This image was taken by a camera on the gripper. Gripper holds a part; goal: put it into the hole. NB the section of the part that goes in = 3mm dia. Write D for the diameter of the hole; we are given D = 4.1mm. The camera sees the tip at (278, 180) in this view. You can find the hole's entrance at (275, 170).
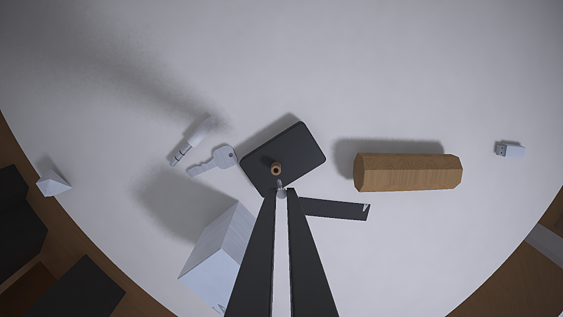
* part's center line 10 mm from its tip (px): (280, 187)
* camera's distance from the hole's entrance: 20.9 cm
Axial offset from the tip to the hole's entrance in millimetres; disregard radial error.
Unclear from this far: probably 9 to 31 mm. A closer look would settle it.
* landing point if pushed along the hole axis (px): (279, 170)
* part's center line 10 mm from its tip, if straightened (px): (278, 185)
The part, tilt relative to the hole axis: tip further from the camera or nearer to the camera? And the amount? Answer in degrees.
8 degrees nearer
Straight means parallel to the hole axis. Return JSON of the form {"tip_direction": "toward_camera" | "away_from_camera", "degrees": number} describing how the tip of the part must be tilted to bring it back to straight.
{"tip_direction": "away_from_camera", "degrees": 8}
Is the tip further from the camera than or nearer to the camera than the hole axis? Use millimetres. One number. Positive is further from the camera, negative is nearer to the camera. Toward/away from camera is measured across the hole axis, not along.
0
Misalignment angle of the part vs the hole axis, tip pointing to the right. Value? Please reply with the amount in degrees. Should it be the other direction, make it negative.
-7
